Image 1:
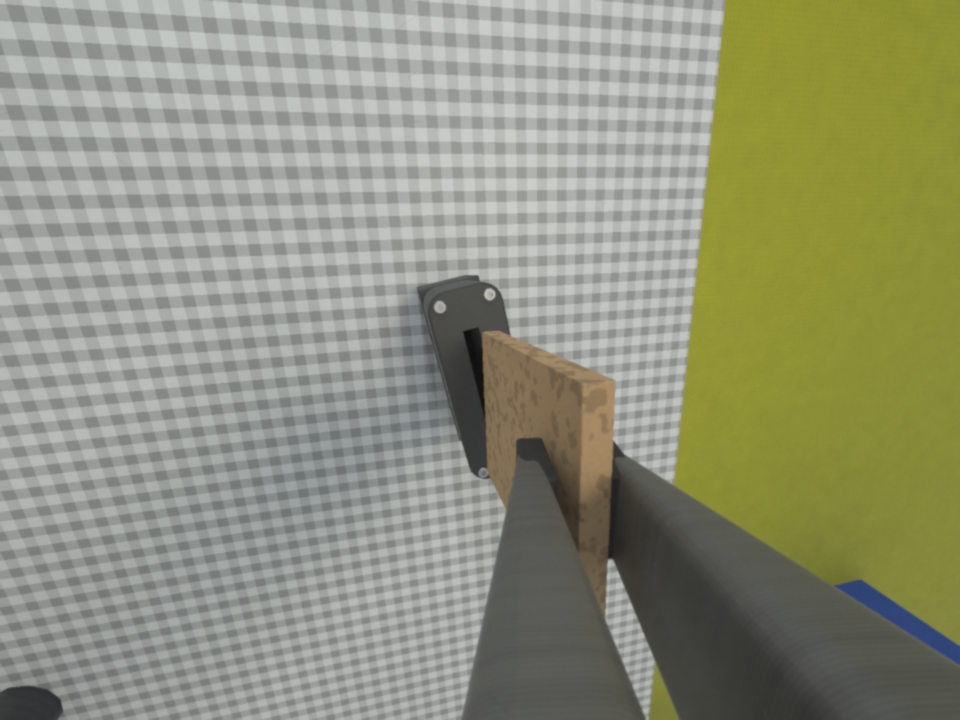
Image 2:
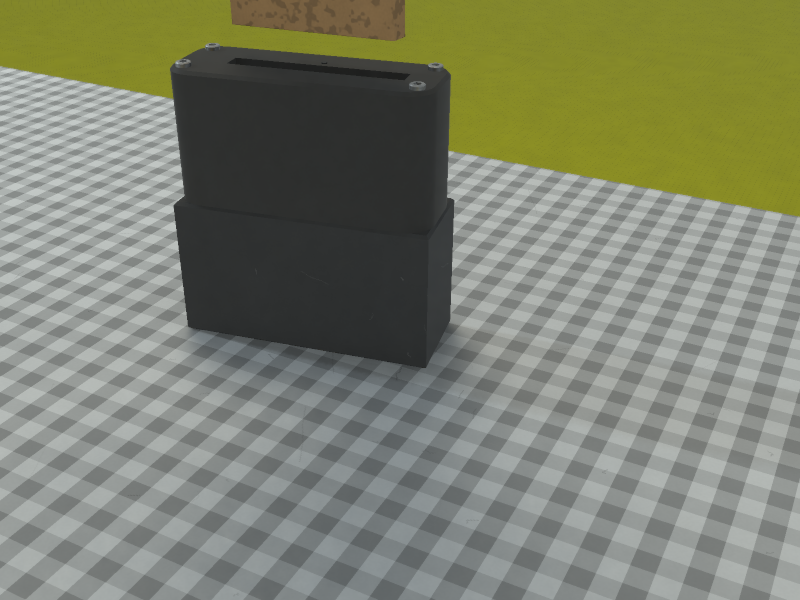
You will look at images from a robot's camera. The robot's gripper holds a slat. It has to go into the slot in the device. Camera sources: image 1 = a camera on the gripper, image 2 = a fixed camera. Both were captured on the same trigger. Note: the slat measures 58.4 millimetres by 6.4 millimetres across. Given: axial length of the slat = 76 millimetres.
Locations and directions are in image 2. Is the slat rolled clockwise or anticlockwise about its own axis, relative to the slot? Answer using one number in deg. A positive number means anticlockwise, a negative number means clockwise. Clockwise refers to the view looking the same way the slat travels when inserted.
-11

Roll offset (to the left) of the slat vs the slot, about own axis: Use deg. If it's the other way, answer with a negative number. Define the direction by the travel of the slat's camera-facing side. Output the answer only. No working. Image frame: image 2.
11

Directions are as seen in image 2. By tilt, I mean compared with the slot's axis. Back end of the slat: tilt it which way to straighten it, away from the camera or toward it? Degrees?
Toward the camera, 3°
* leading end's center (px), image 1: [492, 404]
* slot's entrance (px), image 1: [486, 394]
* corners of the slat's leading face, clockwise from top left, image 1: [481, 331], [498, 330], [502, 470], [487, 472]
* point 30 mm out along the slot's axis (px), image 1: [504, 422]
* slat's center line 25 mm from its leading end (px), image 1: [512, 428]
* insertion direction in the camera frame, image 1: [-0.19, -0.24, 0.95]
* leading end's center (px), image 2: [315, 30]
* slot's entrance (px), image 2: [317, 68]
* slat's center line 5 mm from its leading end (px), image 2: [314, 13]
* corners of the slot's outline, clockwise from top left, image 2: [226, 63], [235, 57], [410, 74], [404, 80]
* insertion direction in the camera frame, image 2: [0.00, 0.87, 0.49]
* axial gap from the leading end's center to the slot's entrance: 0.012 m
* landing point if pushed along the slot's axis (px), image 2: [317, 68]
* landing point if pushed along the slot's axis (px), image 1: [486, 394]

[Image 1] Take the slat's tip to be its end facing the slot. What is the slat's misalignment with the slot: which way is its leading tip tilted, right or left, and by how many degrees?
Left, 2 degrees

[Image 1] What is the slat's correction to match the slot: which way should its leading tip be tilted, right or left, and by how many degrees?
Right, 2 degrees
